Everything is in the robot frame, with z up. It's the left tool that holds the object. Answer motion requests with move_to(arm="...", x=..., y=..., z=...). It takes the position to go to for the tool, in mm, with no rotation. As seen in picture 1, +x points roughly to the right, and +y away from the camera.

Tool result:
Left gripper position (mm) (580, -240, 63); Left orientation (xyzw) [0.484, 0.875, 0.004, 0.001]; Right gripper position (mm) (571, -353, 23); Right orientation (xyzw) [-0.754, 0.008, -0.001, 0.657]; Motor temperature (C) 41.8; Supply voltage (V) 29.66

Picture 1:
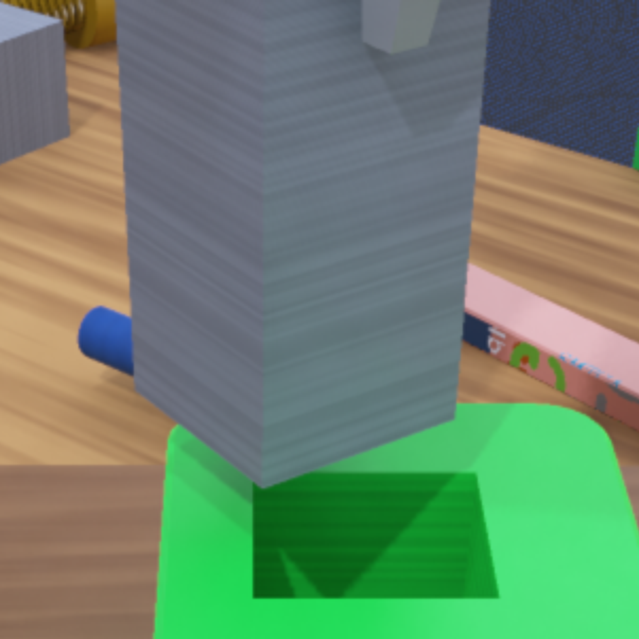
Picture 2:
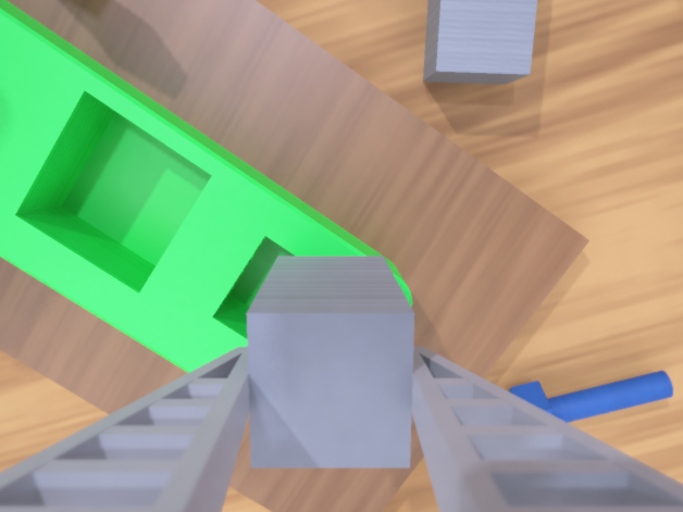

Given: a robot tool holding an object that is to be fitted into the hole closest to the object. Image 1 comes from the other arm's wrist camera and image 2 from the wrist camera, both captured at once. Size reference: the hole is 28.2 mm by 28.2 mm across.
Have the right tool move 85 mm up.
move_to(arm="right", x=571, y=-353, z=108)
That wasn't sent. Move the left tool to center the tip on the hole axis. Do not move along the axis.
move_to(arm="left", x=589, y=-251, z=63)
